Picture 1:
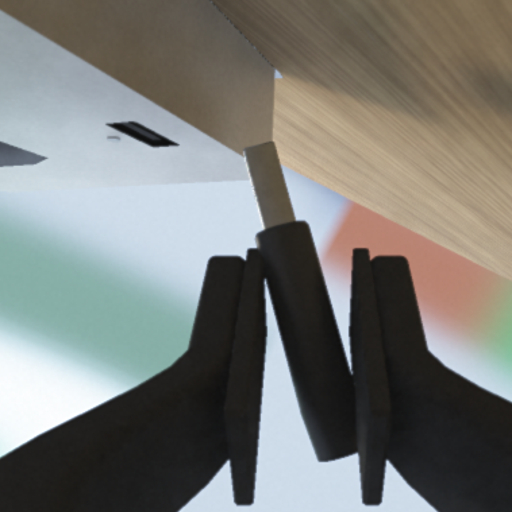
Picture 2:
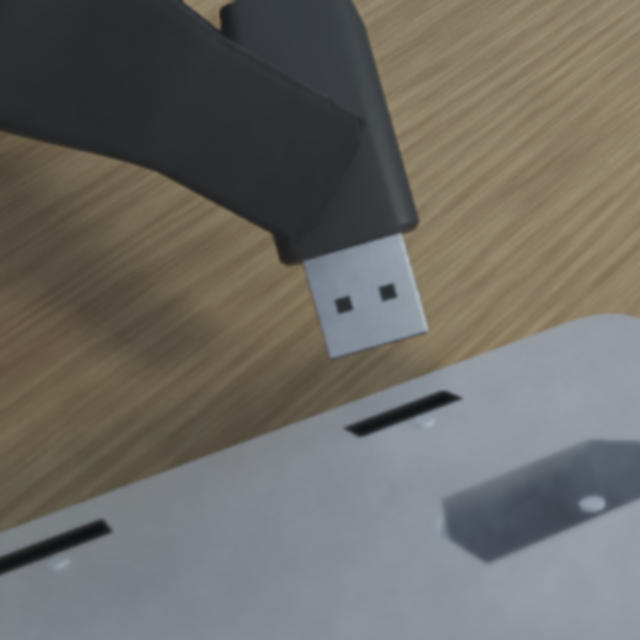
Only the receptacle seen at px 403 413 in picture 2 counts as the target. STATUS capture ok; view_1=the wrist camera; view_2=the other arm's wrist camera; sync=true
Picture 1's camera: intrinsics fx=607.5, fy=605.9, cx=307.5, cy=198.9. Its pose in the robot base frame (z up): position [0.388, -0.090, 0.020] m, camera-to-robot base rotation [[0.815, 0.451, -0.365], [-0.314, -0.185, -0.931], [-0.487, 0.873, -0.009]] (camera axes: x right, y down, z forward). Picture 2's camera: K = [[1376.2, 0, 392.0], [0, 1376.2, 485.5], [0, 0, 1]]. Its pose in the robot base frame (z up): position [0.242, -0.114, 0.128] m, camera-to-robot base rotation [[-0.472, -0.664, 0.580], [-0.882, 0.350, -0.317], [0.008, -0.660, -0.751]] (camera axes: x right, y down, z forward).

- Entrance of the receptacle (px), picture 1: (144, 135)
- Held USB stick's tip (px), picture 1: (260, 156)
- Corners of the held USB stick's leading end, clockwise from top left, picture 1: (242, 147), (274, 139), (275, 164), (247, 171)
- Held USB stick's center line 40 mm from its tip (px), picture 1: (335, 433)
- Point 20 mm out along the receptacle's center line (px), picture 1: (134, 270)
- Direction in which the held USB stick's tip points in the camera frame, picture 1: [-0.27, -0.94, 0.20]
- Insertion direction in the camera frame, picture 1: [0.02, -0.98, 0.19]
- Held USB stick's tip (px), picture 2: (379, 346)
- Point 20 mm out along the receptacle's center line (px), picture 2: (359, 231)
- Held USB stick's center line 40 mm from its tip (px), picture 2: (284, 10)
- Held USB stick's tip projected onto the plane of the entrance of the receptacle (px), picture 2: (385, 369)
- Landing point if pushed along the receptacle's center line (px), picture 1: (260, 138)
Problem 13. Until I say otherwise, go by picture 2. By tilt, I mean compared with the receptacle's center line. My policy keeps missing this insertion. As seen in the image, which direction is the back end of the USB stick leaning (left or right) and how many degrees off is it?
Left, 2 degrees
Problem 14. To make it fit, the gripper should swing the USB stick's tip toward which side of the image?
Left
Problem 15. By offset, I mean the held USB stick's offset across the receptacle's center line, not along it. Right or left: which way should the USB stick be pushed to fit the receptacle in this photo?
It should be pushed to the right.
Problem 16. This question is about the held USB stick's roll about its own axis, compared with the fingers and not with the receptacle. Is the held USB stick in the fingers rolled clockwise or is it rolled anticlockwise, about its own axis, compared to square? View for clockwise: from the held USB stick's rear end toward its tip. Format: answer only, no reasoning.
Clockwise
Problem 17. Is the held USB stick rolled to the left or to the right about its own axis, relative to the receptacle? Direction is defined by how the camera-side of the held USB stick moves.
Left
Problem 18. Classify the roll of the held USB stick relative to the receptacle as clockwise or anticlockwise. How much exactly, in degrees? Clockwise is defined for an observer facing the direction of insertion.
Clockwise, 21 degrees
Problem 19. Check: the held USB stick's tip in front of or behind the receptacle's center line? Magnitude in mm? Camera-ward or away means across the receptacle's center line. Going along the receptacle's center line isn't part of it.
Behind, 17 mm
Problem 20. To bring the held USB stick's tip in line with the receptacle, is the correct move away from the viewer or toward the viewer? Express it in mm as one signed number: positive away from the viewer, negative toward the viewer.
-17
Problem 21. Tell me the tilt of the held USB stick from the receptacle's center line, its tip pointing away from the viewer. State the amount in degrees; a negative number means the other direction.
-17
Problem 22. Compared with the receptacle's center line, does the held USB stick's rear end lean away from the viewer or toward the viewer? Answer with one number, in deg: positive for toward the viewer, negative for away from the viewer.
-17
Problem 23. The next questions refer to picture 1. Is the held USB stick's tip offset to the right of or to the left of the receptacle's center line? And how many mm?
Right, 17 mm
